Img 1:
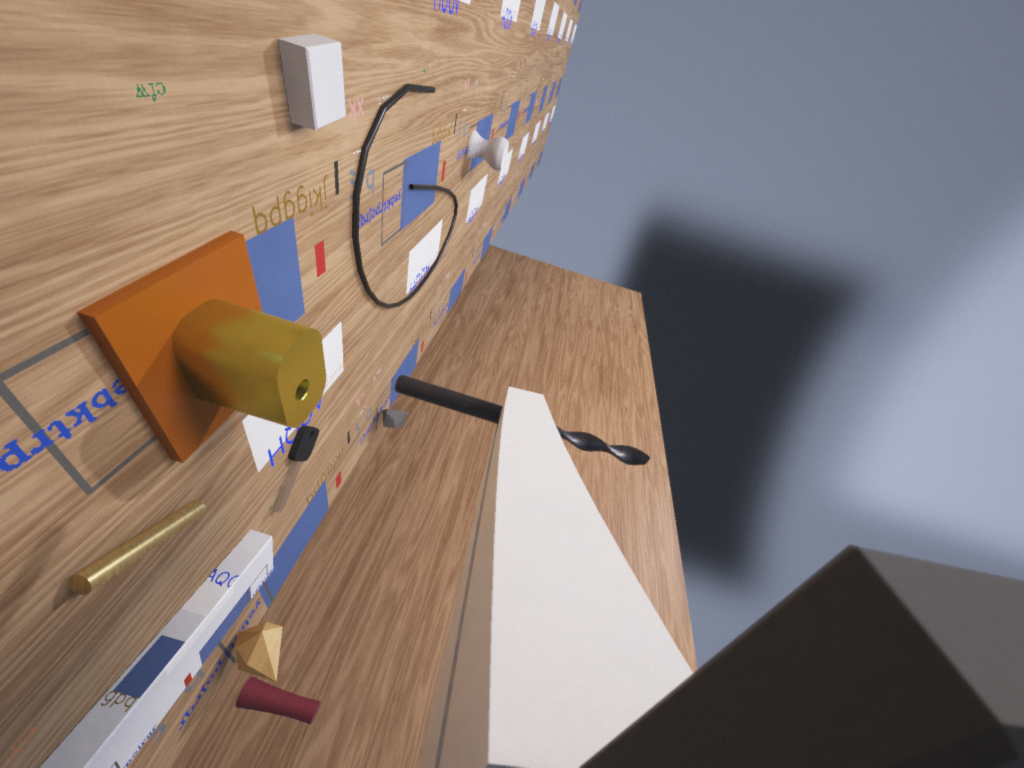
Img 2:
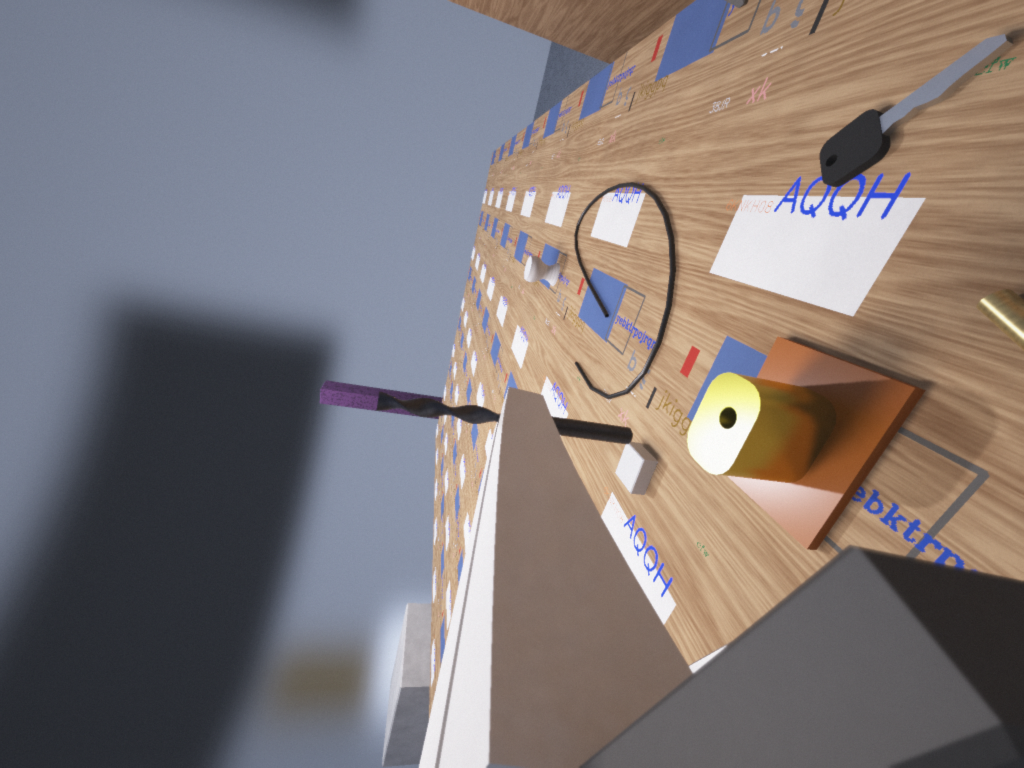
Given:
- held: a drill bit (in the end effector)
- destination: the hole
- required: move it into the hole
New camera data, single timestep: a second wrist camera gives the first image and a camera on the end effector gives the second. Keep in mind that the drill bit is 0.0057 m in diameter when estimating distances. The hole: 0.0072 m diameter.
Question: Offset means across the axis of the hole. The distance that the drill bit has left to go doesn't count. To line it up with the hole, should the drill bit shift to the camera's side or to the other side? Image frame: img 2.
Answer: the camera's side

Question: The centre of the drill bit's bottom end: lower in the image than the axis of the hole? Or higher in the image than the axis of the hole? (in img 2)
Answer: lower

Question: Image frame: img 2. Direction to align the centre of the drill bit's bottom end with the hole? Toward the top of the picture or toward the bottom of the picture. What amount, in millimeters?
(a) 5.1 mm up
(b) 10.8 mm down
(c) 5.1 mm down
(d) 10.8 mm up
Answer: d

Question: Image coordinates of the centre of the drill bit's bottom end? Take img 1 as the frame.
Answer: (397,382)

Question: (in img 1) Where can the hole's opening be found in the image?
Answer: (302,390)

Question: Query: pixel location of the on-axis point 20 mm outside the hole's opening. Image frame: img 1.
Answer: (362,408)

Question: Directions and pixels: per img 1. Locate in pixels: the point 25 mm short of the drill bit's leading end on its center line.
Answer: (476,407)

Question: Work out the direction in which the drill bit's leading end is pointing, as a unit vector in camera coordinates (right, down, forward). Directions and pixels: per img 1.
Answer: [-0.95, -0.30, -0.02]

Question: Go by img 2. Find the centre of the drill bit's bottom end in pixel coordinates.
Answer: (629,436)

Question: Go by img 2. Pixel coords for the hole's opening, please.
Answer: (727,417)

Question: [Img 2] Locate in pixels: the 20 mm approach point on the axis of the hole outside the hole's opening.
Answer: (675,409)

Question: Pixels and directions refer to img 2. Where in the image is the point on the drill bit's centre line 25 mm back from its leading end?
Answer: (558,426)

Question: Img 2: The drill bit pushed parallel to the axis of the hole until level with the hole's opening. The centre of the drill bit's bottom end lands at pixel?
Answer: (705,446)

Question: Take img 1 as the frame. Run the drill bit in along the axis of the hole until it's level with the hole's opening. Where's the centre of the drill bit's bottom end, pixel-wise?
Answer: (303,353)
